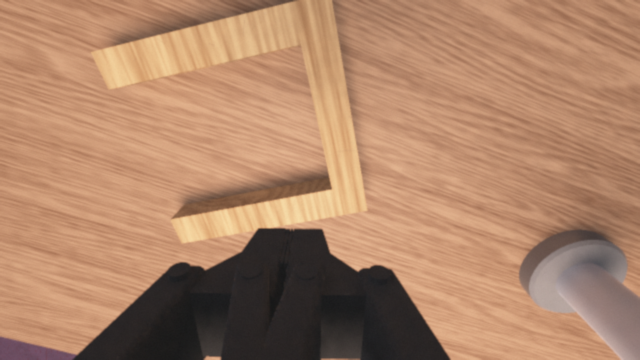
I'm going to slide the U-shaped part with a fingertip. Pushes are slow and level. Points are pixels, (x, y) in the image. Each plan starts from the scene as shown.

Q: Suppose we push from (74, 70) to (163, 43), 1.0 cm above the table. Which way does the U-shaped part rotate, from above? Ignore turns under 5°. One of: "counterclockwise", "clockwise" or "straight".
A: clockwise

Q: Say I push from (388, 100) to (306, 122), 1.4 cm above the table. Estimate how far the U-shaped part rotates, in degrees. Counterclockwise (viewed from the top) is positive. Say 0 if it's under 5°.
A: 0

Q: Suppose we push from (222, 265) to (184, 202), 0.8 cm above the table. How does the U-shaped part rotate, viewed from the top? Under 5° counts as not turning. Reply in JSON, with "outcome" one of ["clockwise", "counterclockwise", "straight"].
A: {"outcome": "clockwise"}

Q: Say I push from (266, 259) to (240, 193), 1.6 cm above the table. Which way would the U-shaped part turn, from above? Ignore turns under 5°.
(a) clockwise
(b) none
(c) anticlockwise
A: a

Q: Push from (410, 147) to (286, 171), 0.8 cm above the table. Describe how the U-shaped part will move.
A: It slides, and turns clockwise by about 25° (seen from above).

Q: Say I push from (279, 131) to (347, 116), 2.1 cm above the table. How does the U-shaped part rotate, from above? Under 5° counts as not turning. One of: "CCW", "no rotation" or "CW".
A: no rotation

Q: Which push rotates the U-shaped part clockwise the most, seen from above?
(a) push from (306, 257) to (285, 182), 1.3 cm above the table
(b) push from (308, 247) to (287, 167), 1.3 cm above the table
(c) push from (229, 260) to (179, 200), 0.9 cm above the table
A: (c)
